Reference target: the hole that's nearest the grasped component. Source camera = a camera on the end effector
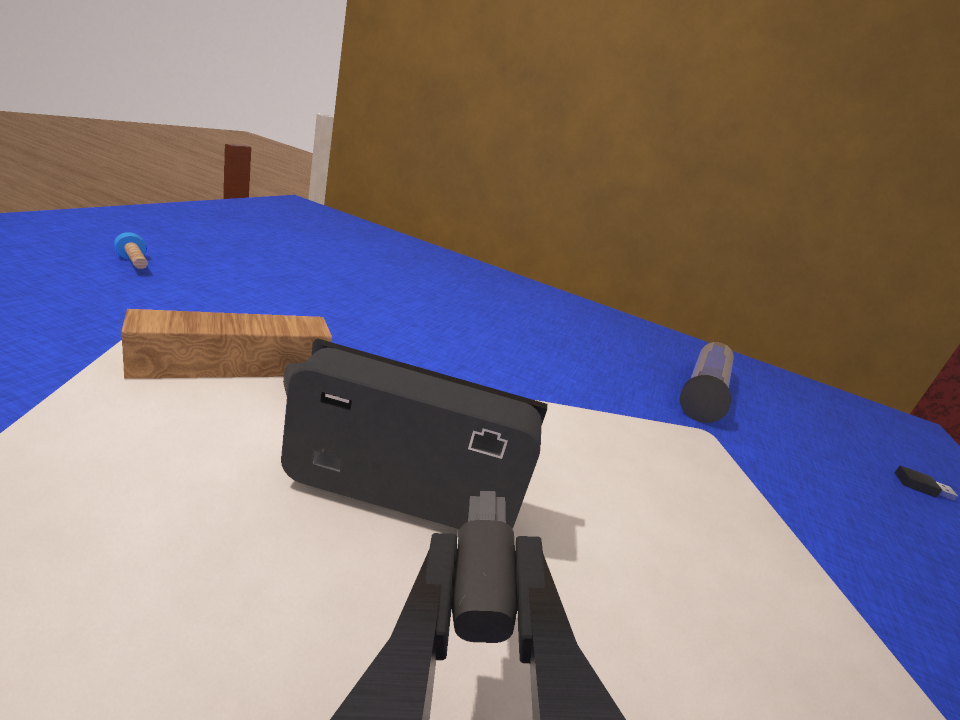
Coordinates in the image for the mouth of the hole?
(487, 444)
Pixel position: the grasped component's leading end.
(487, 504)
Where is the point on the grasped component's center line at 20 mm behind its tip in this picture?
(486, 546)
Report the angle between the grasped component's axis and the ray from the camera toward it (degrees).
36.7
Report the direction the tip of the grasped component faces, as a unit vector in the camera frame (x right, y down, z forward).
[0.02, -0.35, 0.94]
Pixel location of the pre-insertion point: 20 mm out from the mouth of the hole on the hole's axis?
(480, 476)
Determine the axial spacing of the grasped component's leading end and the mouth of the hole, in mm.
32.4
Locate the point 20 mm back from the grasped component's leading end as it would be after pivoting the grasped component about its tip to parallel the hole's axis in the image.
(479, 549)
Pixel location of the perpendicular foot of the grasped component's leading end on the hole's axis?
(475, 499)
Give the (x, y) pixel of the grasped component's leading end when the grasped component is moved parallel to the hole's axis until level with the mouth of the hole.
(497, 449)
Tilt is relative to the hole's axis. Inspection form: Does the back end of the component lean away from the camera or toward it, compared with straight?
The back end leans 4.2° toward the camera.
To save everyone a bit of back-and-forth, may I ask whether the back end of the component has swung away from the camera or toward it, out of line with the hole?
Toward
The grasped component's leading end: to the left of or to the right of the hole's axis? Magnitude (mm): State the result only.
4.1 mm right
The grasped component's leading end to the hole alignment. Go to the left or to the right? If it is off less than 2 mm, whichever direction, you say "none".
Left
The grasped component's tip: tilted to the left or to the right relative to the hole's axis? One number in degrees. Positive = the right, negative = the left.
-5.4
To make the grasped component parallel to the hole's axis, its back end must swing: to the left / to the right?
Left
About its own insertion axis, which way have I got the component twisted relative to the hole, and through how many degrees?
Counterclockwise, through 13.2 degrees.
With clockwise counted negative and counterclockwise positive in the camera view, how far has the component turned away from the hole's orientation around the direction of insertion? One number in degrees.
+13.2°
